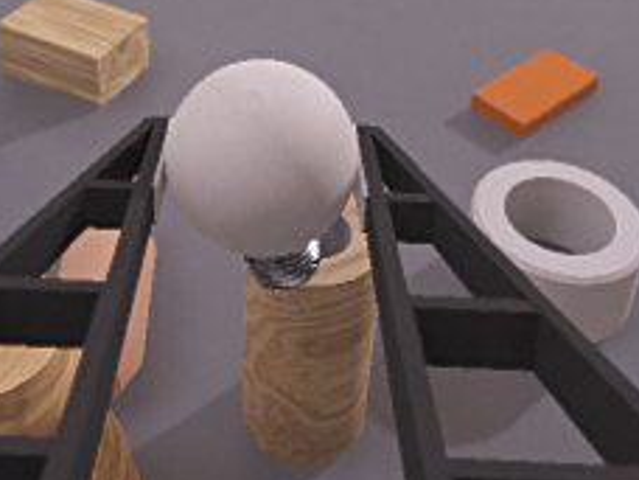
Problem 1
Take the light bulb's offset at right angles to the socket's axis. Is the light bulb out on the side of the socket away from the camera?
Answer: No
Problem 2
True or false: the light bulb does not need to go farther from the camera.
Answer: False
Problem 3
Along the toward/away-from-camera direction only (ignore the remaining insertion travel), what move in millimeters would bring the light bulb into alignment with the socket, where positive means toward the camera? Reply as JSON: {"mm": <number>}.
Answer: {"mm": -16.6}
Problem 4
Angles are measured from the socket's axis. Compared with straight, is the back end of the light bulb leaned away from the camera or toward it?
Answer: Toward the camera
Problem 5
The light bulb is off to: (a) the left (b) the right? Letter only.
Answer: a
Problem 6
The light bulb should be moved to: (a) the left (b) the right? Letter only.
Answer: b
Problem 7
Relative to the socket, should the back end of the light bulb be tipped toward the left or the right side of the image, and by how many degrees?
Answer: Toward the right side, 7.3 degrees
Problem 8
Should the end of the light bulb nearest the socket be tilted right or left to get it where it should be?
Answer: left
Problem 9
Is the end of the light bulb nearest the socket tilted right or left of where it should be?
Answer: right
